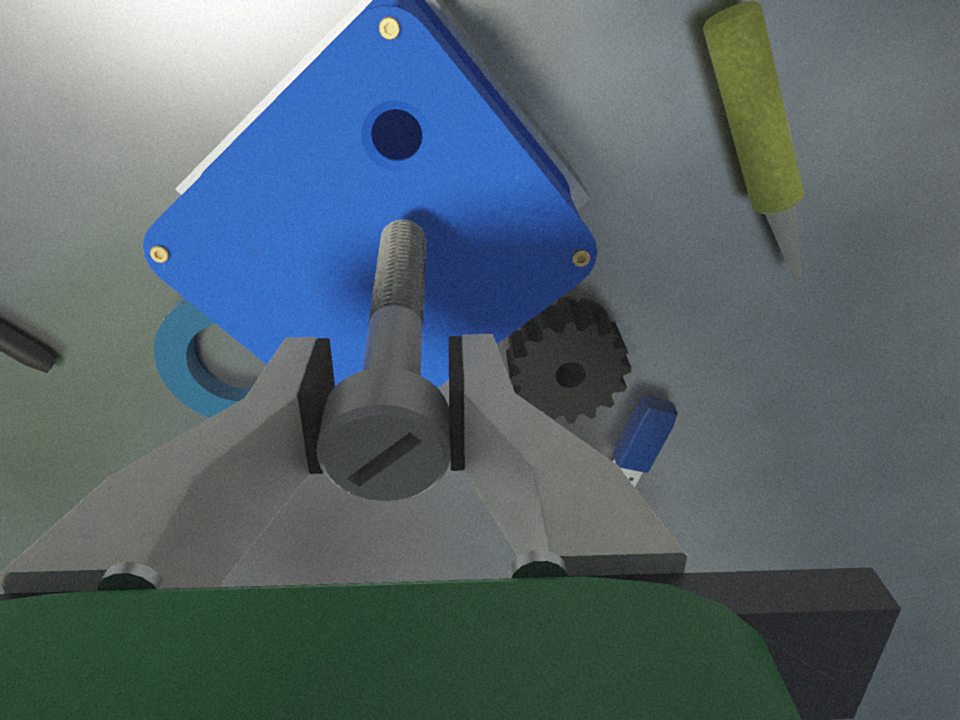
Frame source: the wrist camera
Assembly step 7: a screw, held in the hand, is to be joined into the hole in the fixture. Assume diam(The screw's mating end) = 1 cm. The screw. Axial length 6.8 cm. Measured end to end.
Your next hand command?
Swing the screw's rear end 5° closer to the camera, pivoting on its leading end. Shift the screw 5.0 mm left and 18.7 mm closer to the camera. Then push it straight in.

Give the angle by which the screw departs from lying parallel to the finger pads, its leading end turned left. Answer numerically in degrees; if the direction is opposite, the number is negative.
0

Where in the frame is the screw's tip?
[403, 238]

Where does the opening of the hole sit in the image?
[396, 137]

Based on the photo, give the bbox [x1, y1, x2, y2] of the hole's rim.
[370, 110, 422, 162]

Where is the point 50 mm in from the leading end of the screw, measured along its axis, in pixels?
[390, 382]

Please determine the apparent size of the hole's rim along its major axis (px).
53 px

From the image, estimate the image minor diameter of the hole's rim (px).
50 px

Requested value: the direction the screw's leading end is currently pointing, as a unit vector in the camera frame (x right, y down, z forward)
[-0.05, -0.60, 0.80]

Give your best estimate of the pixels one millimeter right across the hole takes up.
4.7

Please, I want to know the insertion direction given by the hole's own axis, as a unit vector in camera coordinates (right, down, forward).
[-0.04, -0.53, 0.84]

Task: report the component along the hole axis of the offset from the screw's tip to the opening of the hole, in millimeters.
10.0 mm

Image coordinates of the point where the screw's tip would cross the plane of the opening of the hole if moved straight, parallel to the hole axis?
[405, 222]

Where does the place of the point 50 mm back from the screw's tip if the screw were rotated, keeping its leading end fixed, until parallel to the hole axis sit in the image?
[388, 360]
